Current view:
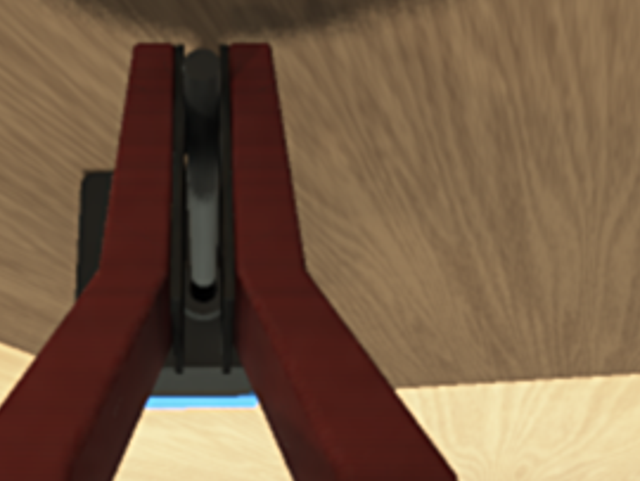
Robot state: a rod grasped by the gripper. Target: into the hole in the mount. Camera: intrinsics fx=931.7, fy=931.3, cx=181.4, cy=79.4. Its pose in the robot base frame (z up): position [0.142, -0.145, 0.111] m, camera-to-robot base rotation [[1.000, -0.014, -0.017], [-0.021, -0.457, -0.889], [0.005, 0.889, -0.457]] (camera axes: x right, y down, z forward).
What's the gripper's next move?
Swing the rod's tail end 3.6 deg down in the image, pivoting on its tip. Shift the rod 1.0 mm up in the image. Then push it straight in.

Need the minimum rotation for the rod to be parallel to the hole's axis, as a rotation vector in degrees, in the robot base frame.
[4, 0, 0]

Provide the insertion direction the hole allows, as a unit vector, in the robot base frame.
[0.00, -1.00, 0.00]

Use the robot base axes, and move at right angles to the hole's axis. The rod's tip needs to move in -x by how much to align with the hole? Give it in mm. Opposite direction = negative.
0.1
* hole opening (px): (203, 288)
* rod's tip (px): (203, 274)
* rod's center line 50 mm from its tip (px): (202, 141)
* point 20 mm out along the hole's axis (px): (203, 257)

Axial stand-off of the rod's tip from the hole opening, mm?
Can't tell exactly from nearly end-on: roughly 5 to 24 mm. A look from the side would settle it.
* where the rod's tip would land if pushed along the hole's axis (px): (203, 294)
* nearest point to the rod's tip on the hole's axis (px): (203, 268)
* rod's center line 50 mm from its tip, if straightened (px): (203, 164)
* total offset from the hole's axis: 1.0 mm
